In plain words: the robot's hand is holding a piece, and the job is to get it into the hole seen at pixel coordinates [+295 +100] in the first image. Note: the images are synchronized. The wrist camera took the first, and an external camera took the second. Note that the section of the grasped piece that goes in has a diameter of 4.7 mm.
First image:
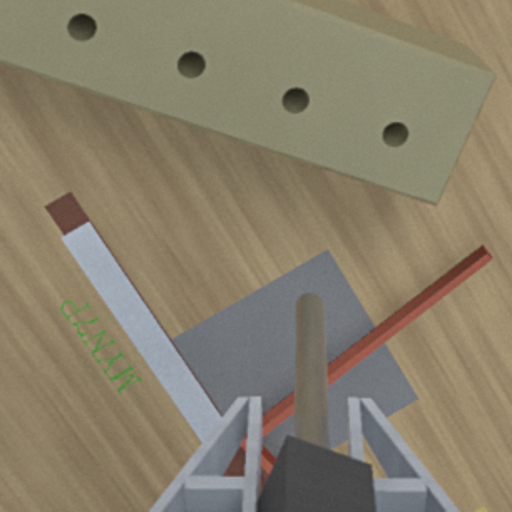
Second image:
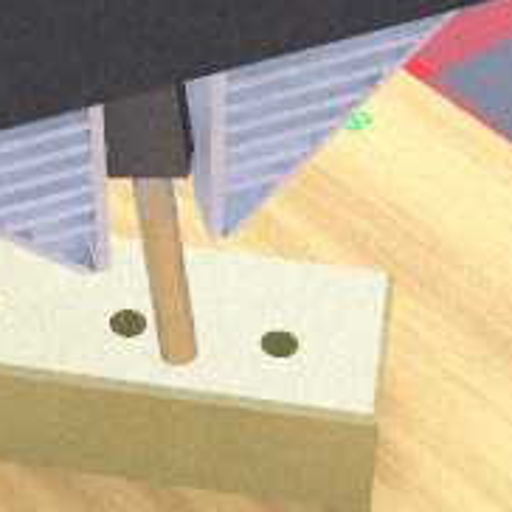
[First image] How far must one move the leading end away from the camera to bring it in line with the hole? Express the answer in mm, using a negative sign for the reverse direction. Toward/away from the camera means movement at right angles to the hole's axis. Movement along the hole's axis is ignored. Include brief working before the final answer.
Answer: The first image: leading end at (310, 305), hole at (295, 100)
The second image: leading end at (179, 351), hole at (128, 323)
Let g be the gap along the axis, d the offset away from the first image's camera, and s the offset to the right in the first image
s ≈ -8.2 mm
In the first image it looks 31.4 mm out along the axis: 0.41 g + 0.91 d + 0.05 s = 31.4
In the second image it looks -3.0 mm out along the axis: 0.7 g - 0.6 d + 0.38 s = -3.0
Solving: g = 21.7 mm, d = 25.2 mm
Answer: -25.2
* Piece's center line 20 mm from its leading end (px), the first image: (311, 394)
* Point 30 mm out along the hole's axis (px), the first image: (325, 179)
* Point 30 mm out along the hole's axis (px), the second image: (135, 154)
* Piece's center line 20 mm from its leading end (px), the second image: (161, 237)
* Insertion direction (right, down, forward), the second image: [-0.02, 0.83, 0.55]
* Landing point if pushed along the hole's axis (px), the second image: (172, 474)
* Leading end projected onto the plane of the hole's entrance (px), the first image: (290, 234)

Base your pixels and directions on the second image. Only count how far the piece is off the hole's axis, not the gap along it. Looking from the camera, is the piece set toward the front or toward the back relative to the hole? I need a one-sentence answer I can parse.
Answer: It is set toward the front.

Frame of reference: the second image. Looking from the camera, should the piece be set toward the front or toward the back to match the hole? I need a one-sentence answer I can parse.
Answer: It should be set toward the back.
